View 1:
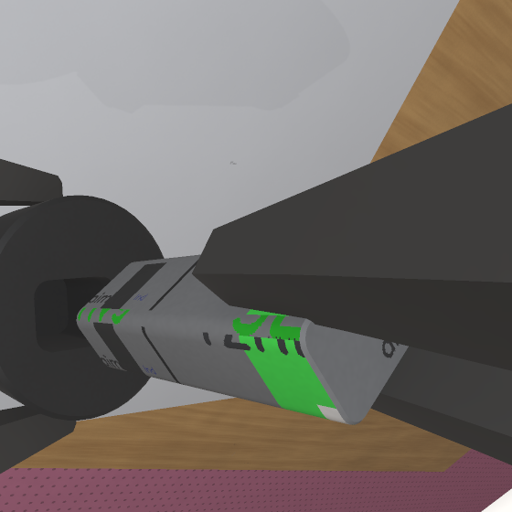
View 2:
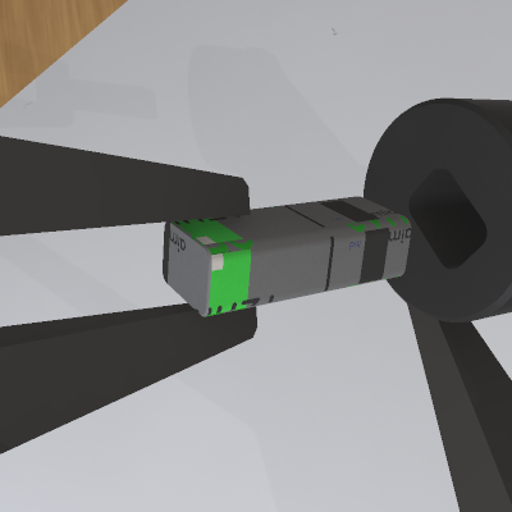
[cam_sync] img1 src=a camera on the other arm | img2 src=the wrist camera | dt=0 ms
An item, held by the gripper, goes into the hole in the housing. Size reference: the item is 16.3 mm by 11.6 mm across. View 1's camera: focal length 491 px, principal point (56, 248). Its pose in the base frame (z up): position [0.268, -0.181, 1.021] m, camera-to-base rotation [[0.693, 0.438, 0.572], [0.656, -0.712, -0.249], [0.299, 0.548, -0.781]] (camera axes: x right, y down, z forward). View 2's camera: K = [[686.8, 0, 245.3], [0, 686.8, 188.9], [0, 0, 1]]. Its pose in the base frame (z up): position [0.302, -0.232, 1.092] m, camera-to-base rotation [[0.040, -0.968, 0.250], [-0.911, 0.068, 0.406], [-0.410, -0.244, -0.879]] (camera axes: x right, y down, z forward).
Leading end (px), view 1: (123, 313)
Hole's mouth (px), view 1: (77, 313)
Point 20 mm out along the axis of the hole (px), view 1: (136, 321)
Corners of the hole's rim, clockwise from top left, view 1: (33, 281), (114, 275), (118, 342), (37, 354)
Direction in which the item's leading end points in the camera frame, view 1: [-0.44, 0.09, 0.90]
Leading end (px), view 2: (379, 234)
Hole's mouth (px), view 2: (445, 218)
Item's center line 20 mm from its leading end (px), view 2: (292, 248)
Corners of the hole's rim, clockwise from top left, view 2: (441, 160), (493, 234), (449, 276), (403, 203)
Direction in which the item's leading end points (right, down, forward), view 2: [0.85, -0.09, 0.52]
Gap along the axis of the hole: 18.2 mm
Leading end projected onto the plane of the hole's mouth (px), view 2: (445, 227)
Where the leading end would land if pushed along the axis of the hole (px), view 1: (71, 307)

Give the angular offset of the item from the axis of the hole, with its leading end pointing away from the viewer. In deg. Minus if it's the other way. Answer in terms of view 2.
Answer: -1

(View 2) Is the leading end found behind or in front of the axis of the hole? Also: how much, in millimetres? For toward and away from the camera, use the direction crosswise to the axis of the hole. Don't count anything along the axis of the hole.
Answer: 0.4 mm behind

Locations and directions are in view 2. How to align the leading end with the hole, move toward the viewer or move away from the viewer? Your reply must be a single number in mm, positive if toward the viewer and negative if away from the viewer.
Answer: 0.4

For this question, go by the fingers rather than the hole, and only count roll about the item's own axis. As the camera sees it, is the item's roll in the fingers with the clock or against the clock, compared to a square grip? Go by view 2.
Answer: with the clock

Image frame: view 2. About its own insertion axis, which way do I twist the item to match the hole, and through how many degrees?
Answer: Clockwise, through 34 degrees.
